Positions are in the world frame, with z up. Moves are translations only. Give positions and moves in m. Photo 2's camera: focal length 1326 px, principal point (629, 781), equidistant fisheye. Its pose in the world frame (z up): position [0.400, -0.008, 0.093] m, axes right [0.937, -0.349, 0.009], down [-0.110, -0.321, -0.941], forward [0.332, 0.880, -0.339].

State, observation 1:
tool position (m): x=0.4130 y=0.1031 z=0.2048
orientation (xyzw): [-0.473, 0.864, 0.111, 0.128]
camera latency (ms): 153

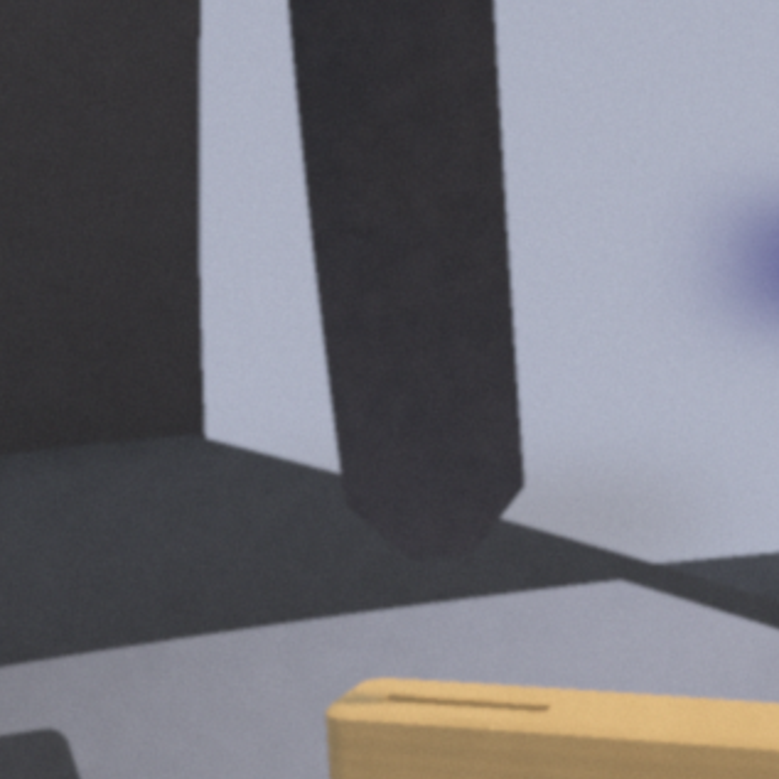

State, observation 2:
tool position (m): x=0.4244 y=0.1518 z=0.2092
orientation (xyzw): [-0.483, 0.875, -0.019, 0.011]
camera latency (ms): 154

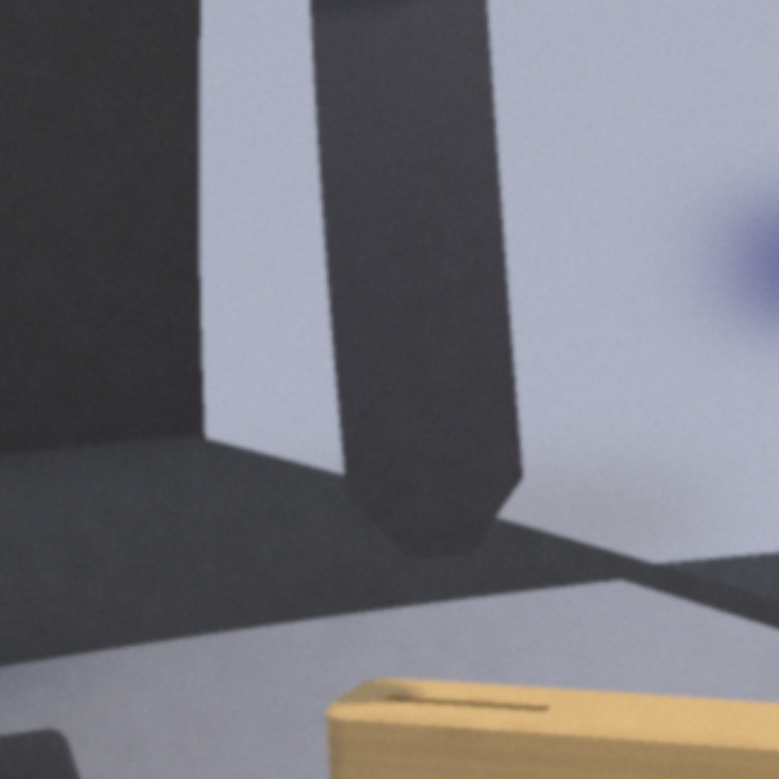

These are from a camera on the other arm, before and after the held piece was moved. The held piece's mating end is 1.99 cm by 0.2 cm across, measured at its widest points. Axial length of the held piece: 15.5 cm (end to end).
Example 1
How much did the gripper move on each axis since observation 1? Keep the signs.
x=0.0114 y=0.0487 z=0.0044
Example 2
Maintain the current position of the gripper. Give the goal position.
x=0.4244 y=0.1518 z=0.2092
